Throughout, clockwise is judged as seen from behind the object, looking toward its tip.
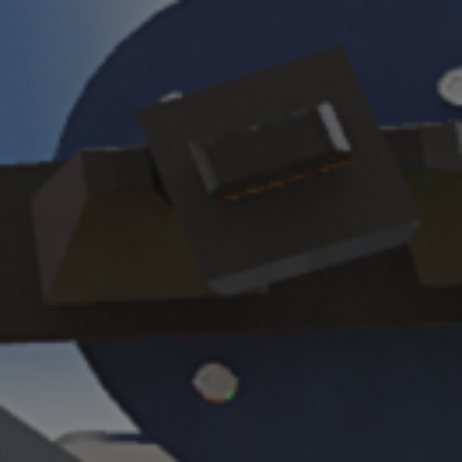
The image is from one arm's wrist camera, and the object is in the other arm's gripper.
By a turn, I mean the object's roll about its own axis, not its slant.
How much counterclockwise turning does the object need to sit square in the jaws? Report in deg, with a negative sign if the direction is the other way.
14
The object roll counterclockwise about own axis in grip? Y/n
no
